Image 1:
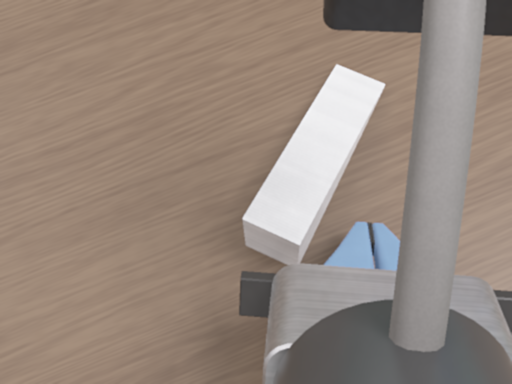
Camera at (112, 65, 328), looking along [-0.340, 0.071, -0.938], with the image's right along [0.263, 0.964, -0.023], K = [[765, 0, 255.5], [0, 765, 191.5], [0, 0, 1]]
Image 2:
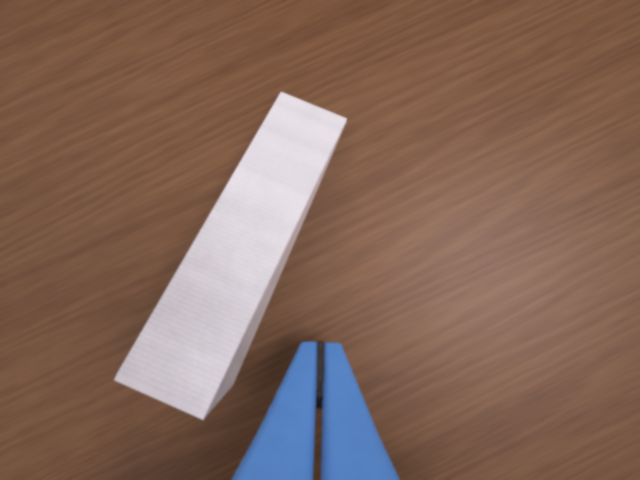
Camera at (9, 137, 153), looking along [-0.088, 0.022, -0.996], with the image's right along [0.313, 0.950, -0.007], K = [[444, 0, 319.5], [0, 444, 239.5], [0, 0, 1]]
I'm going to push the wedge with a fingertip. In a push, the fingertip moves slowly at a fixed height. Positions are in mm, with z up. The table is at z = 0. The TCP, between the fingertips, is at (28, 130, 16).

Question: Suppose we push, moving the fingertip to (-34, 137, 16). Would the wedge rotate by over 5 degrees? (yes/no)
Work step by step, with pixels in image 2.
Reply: The push goes from (320, 347) to (281, 150).
In image 2, it goes mostly up.
The center of mass is at (234, 272).
The push's line passes right of the center of mass.
Pushing up, right of the center of mass, turns it counterclockwise.
Answer: yes

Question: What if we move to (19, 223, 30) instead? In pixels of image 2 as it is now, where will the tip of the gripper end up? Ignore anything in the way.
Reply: (625, 217)

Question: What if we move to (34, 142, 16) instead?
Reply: (362, 353)
